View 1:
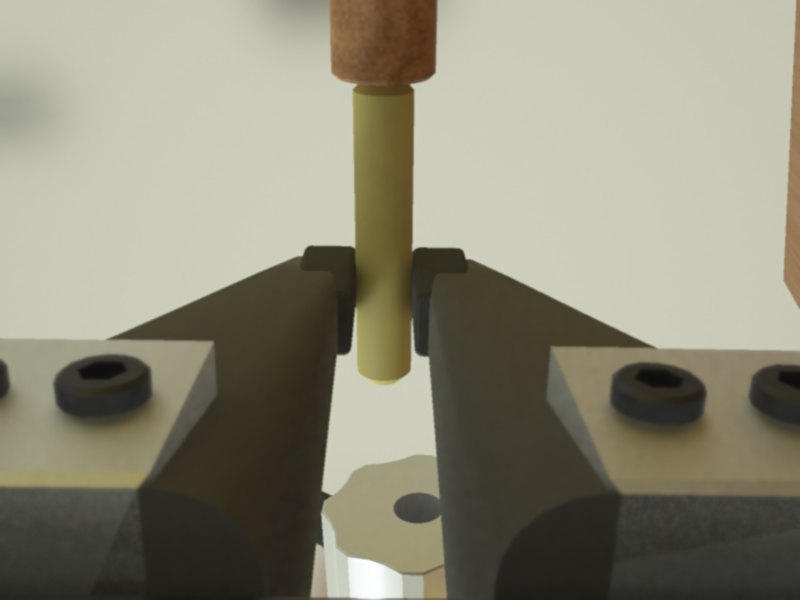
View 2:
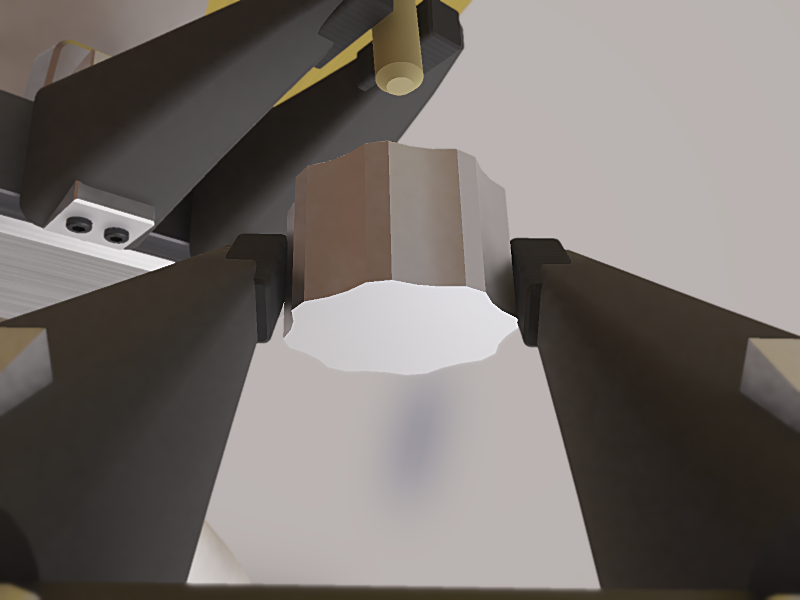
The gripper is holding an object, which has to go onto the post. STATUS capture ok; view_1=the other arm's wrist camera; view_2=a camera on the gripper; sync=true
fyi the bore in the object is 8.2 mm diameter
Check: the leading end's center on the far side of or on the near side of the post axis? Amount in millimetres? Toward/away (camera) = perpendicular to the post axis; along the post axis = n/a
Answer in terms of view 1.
2.7 mm to the far side
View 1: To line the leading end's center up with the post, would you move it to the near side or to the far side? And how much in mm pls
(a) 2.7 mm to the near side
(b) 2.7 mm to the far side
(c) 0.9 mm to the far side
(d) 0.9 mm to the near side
a
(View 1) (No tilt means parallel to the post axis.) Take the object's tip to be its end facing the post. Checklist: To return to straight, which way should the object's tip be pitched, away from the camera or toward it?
The tip should be pitched 2° toward the camera.
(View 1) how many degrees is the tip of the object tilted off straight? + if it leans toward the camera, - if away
-2°
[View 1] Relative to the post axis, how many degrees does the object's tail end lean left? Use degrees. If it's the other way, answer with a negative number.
-2
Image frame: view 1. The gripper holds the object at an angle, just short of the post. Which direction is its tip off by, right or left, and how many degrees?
Left, 2 degrees
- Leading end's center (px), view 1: (418, 507)
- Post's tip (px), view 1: (384, 377)
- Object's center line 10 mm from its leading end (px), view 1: (419, 556)
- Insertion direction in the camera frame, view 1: [0.01, -0.90, -0.43]
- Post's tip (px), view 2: (400, 86)
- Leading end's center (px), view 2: (396, 204)
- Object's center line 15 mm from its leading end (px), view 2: (398, 297)
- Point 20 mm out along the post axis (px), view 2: (409, 189)
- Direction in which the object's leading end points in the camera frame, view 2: [-0.03, -0.90, 0.43]
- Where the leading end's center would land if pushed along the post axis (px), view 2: (384, 64)
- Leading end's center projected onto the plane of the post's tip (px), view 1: (420, 368)
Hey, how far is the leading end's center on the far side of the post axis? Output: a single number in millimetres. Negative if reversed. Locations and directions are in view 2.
-5.7
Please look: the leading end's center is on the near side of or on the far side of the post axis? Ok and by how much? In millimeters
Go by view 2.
5.7 mm to the near side
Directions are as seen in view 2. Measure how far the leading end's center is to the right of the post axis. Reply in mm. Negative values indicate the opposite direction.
-2.2
